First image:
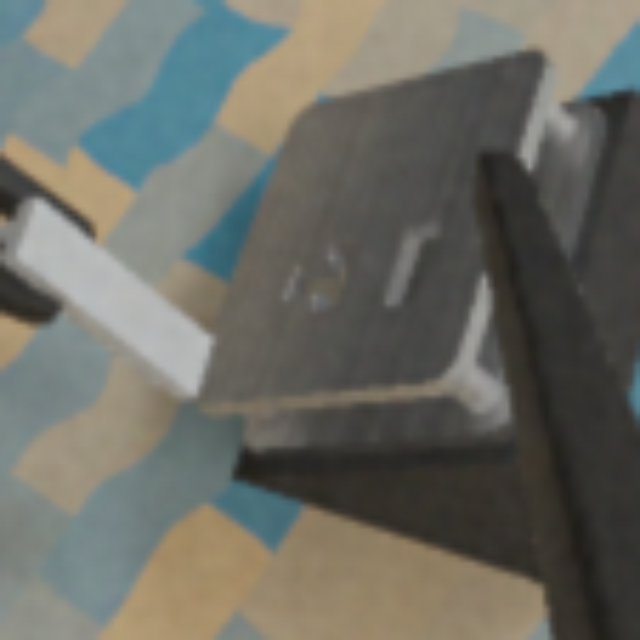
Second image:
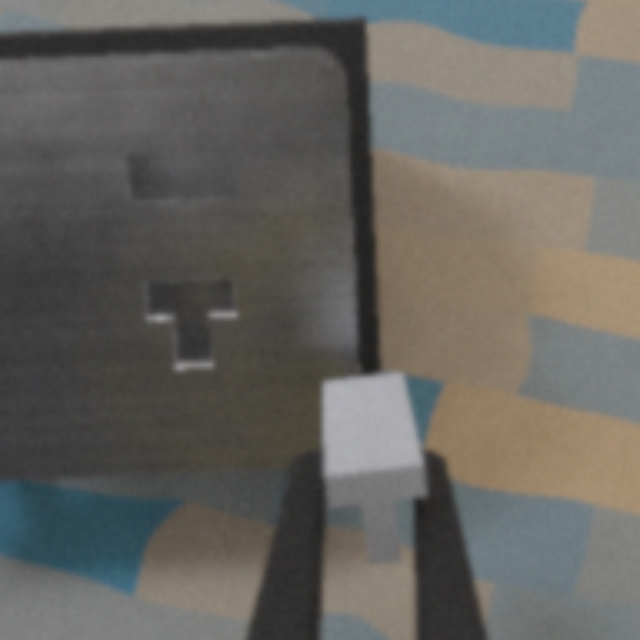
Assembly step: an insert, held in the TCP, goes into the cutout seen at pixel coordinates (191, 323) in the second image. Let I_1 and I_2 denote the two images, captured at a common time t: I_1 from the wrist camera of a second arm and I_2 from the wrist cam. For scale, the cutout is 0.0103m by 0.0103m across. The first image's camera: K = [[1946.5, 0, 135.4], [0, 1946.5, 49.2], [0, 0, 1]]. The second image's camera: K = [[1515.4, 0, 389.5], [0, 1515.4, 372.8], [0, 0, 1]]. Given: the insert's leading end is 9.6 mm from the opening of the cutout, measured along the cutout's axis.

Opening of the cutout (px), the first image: (318, 278)
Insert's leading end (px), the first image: (180, 372)
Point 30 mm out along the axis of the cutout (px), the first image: (179, 155)
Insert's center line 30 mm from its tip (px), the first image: (31, 254)
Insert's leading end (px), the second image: (367, 415)
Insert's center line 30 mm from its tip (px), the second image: (377, 498)
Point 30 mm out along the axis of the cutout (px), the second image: (160, 393)
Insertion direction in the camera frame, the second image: [-0.02, -0.26, 0.96]
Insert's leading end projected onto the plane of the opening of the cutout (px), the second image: (366, 392)
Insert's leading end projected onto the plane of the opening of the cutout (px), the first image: (225, 408)

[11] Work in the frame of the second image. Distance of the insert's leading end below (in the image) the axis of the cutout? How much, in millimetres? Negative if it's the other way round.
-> 8.6

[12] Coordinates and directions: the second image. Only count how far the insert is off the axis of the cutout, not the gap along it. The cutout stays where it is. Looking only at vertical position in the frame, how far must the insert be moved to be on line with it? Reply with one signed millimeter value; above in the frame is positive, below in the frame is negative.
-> +8.6 mm

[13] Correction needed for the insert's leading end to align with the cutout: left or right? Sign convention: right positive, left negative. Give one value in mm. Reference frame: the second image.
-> -20.7

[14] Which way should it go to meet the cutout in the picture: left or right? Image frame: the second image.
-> Left

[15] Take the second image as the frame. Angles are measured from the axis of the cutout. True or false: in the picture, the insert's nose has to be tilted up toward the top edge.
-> True

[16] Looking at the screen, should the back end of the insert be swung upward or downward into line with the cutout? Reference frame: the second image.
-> downward
